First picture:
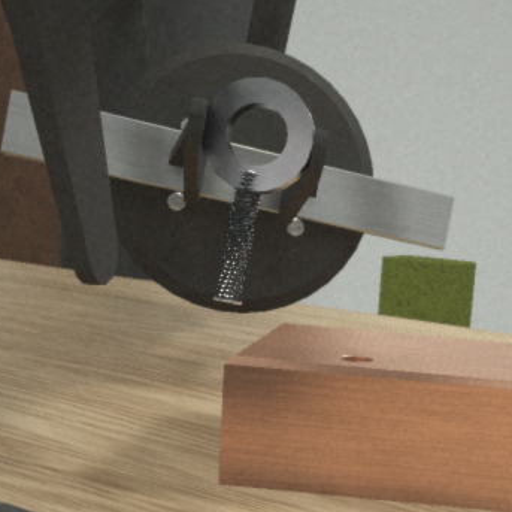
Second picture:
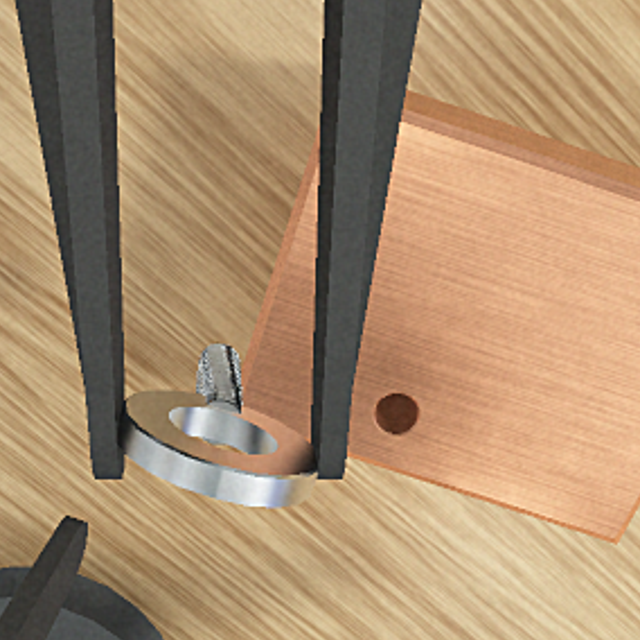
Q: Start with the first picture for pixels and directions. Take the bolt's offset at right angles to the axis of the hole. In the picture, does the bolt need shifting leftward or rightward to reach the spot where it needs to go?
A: It needs shifting rightward.
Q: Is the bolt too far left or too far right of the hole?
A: left
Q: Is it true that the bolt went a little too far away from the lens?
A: Yes
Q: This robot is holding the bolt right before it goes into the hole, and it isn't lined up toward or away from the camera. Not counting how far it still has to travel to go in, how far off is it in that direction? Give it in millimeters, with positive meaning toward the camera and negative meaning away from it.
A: -7.5 mm
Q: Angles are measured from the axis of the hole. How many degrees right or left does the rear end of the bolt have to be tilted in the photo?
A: 7° left.
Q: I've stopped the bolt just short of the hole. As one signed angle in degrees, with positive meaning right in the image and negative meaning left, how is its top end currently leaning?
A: 7°
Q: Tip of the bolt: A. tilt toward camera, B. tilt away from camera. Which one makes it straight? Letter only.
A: B
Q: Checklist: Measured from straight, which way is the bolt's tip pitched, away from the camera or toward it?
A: The tip is pitched 6° toward the camera.
